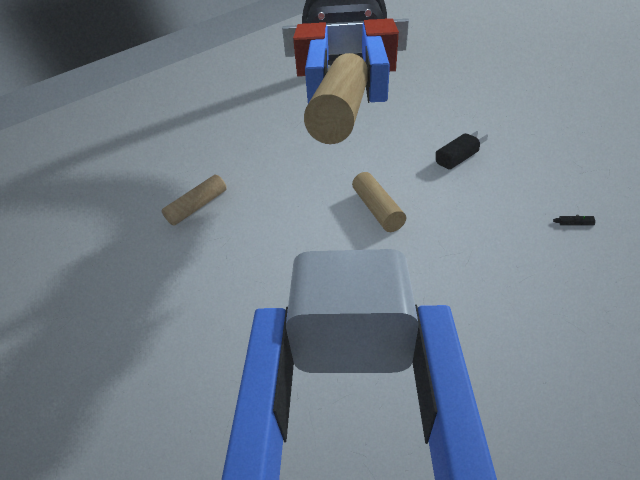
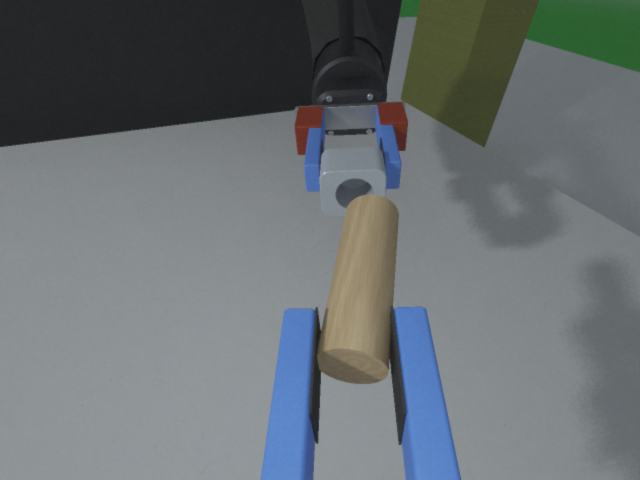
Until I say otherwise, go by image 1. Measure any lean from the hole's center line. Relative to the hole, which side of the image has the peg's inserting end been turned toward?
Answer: Left

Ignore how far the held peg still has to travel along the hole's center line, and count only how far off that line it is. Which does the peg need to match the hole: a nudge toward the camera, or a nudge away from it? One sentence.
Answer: It needs a nudge away from the camera.

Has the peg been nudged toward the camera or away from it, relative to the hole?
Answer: Toward it

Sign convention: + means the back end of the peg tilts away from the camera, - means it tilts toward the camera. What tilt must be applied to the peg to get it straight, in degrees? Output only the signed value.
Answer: -3

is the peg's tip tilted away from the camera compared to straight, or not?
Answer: no

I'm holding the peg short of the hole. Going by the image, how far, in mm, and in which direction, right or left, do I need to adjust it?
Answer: 8 mm, right

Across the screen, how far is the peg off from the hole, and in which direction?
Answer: 8 mm to the left

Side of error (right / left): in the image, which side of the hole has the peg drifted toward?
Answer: Left
